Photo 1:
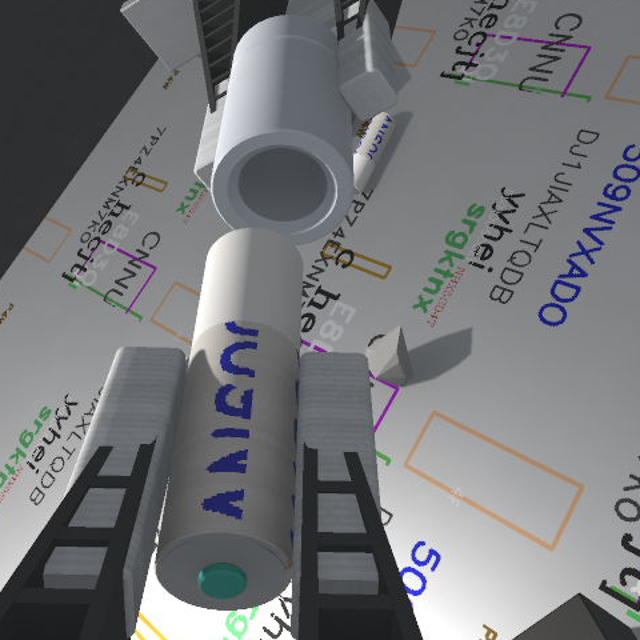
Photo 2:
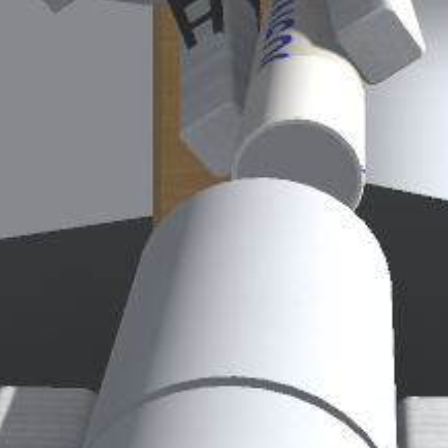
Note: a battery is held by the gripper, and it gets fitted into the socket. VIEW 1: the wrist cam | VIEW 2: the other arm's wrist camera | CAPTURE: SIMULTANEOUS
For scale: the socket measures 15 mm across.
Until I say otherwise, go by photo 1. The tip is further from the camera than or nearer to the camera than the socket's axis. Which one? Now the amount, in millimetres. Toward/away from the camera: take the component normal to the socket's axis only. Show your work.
Photo 1: tip at (255, 264), socket at (282, 191)
Photo 2: tip at (297, 180), socket at (264, 291)
Let g be the gap along the axis, d the offset away from photo 1's camera, and s the offset to the right in photo 1
s ≈ -3.3 mm
In photo 1 it looks 11.1 mm out along the axis: 0.58 g + 0.82 d + 0.02 s = 11.1
In photo 2 it looks 12.1 mm out along the axis: 0.49 g - 0.62 d - 0.62 s = 12.1
Solving: g = 19.9 mm, d = -0.5 mm
Final answer: Nearer, 0.5 mm
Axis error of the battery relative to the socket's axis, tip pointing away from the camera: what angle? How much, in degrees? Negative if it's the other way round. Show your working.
If it were straight, the battery would be seen about 40° from end-on
It's seen about 40° from end-on
Its tail end leans 40 - 40 = 0°
Final answer: 0
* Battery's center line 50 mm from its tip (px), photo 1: (223, 575)
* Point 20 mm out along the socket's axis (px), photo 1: (276, 268)
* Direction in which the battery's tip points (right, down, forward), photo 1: [-0.01, -0.57, 0.82]
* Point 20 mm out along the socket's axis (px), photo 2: (276, 200)
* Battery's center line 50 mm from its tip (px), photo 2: (312, 29)
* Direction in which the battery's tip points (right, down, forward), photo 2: [0.01, 0.39, -0.92]
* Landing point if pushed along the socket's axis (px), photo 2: (288, 269)
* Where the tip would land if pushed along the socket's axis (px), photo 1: (262, 187)
